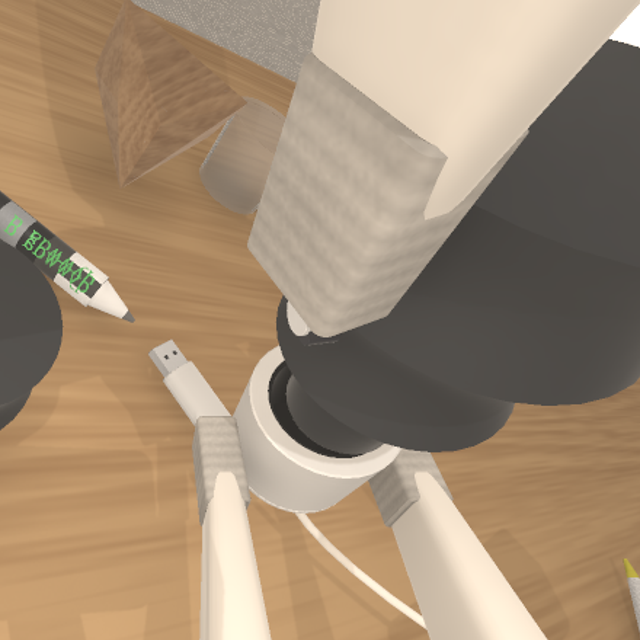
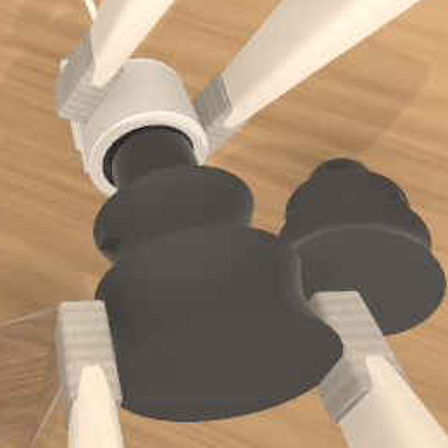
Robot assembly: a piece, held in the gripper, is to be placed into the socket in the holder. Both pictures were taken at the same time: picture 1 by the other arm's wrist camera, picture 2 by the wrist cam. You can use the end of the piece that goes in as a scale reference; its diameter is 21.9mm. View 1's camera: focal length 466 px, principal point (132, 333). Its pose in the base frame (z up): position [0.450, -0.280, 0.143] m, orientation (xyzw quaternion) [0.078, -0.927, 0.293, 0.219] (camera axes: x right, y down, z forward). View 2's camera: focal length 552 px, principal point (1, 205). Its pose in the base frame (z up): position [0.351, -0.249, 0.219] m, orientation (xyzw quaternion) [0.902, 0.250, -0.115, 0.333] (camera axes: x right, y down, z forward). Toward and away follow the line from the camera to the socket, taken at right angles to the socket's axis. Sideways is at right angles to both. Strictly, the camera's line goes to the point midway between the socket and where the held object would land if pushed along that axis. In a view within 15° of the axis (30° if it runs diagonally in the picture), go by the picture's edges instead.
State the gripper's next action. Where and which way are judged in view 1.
Shift the piece 0.2 cm to the left and 0.1 cm away from the viewer. Then slide it straight in.
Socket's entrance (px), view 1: (327, 401)
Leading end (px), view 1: (337, 405)
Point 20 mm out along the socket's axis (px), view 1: (367, 350)
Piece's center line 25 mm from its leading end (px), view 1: (395, 337)
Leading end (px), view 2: (151, 159)
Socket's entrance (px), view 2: (147, 160)
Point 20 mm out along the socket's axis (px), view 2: (164, 212)
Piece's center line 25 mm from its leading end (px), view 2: (173, 227)
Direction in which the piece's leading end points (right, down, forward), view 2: [-0.03, -0.72, 0.70]
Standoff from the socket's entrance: 0.2 cm
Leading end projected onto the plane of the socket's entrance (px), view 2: (149, 154)
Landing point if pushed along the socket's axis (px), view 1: (333, 410)
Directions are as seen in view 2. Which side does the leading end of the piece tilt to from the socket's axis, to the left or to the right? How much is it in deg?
0°
